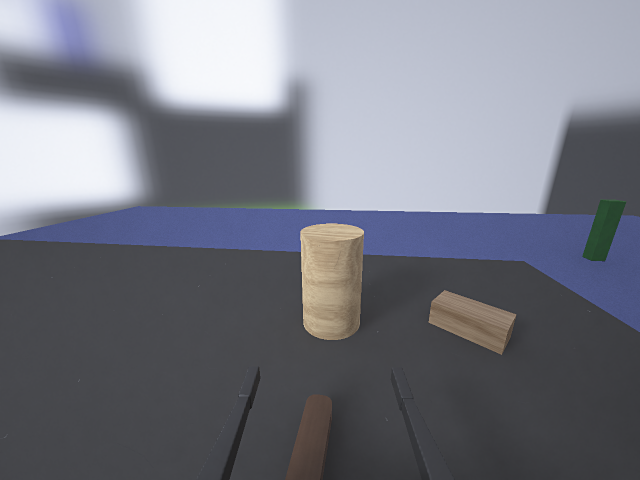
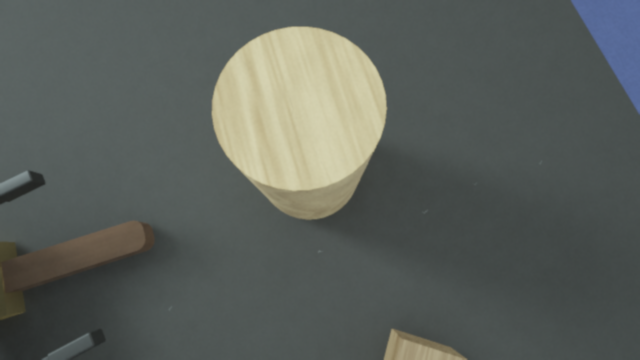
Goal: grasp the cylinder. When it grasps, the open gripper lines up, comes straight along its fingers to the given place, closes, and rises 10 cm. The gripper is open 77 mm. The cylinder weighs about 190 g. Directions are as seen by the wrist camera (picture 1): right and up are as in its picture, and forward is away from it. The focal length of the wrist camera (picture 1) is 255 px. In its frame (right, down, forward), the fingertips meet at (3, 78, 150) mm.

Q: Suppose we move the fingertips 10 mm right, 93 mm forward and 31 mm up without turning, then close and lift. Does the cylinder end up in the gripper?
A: No.

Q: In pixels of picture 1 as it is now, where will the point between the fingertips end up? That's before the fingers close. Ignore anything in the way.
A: (333, 289)

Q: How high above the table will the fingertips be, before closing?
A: 53 mm
